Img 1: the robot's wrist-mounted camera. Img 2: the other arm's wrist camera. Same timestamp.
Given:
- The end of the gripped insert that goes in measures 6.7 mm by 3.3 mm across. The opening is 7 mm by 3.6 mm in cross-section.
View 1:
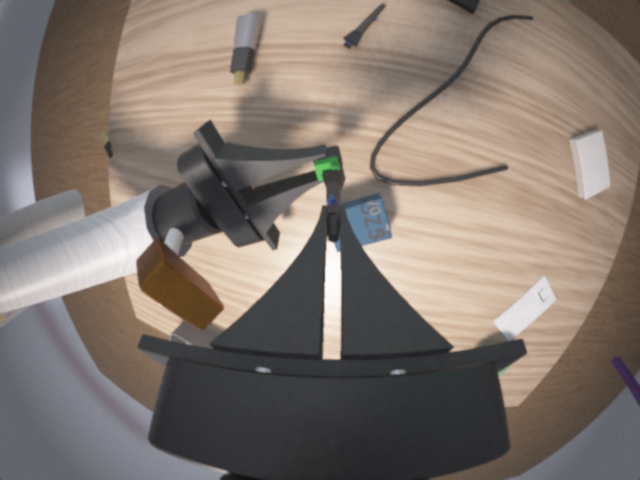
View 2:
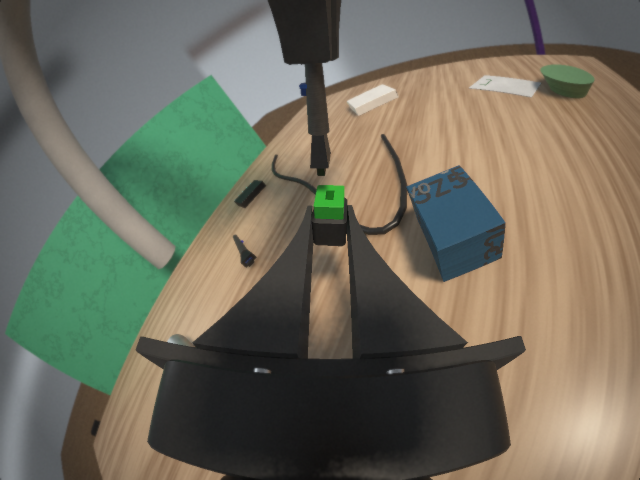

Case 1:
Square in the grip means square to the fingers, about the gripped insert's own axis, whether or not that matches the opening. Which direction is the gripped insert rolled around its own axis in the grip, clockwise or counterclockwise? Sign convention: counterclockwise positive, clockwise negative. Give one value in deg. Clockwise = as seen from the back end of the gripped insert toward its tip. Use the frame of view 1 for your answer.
13
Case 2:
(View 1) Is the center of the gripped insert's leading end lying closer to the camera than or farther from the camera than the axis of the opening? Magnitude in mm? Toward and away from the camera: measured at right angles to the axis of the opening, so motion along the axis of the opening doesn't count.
Closer, 4.9 mm
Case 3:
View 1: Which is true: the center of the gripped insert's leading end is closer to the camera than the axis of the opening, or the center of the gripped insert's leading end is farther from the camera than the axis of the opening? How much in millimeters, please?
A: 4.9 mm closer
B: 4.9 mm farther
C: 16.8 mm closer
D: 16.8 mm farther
A
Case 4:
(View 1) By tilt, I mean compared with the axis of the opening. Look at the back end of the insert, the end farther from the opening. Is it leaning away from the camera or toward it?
Toward it
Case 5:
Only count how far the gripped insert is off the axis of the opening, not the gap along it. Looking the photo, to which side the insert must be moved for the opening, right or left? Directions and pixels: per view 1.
Left
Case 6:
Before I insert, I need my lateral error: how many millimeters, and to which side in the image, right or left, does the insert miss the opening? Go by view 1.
3.8 mm, right
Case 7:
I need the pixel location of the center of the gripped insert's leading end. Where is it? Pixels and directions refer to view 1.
(333, 171)
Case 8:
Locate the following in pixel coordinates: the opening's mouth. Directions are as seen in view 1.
(327, 171)
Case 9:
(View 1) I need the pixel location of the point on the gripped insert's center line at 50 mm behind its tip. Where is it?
(333, 222)
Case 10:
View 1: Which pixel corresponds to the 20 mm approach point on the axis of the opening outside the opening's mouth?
(326, 187)
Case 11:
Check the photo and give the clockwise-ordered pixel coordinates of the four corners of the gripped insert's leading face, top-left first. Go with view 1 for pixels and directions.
(327, 170), (338, 168), (339, 172), (329, 174)
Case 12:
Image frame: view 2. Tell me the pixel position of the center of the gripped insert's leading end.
(321, 172)
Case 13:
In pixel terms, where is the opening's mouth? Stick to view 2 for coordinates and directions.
(329, 194)
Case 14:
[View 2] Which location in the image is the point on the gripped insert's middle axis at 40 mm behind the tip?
(314, 80)
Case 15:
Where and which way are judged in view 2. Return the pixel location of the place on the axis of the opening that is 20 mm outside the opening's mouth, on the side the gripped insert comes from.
(328, 154)
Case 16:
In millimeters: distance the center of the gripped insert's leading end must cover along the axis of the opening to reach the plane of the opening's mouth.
8.4 mm
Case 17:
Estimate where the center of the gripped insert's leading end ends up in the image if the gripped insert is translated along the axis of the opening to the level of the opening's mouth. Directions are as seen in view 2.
(322, 188)
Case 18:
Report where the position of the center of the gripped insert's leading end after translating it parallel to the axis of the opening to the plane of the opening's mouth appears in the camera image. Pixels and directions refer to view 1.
(333, 165)
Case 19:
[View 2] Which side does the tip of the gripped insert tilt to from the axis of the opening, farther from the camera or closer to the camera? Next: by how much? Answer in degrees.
Closer, 1°
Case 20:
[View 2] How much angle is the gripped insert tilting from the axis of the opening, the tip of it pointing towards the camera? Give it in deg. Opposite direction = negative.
1
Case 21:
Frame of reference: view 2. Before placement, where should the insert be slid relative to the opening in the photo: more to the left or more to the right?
It should be slid more to the right.
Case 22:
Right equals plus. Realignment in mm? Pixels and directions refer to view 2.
3.1 mm
